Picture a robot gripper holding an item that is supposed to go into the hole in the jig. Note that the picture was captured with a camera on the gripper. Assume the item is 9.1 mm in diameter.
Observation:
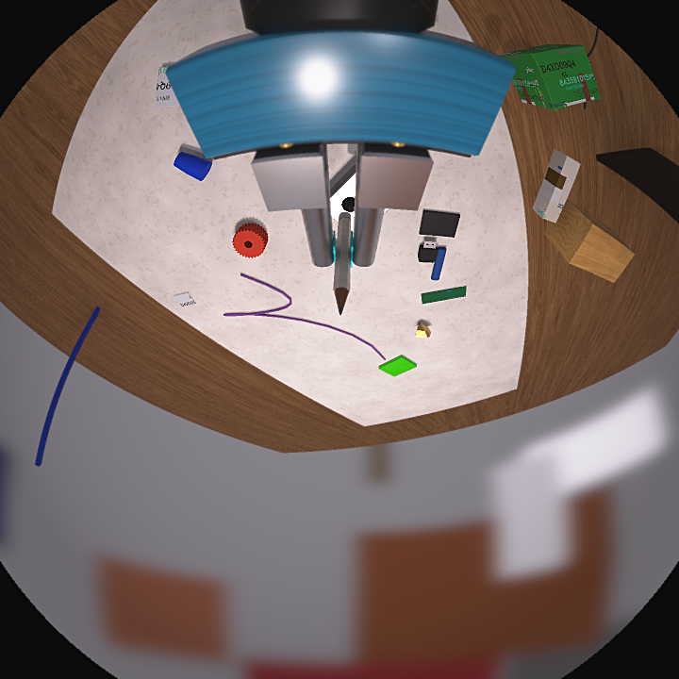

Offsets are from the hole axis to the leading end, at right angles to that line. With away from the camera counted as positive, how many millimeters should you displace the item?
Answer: 9.8 mm
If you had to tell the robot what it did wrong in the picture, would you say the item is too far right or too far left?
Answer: I'd say it's too far left.
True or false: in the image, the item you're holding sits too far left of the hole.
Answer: True
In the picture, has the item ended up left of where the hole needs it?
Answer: Yes
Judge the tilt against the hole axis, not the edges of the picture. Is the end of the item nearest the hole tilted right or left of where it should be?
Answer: right
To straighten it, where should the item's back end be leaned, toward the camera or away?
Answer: It should be leaned toward the camera.
